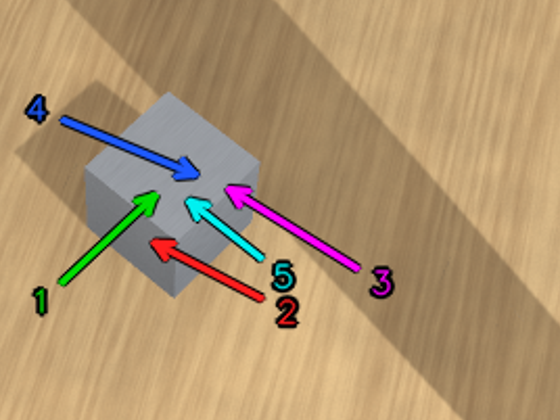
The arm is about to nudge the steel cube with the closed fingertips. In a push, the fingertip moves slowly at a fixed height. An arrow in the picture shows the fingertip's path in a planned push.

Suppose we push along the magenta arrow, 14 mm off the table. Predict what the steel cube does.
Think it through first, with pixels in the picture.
The push goes from [356, 268] to [229, 189].
In the picture, it goes mostly left.
The center of mass is at [170, 195]. Projected to the push's height, it's at [170, 207].
The push's line passes above the center of mass.
Pushing left, above the center of mass, turns it counterclockwise.
Answer: It slides, and turns counterclockwise by about 20° (seen from above).
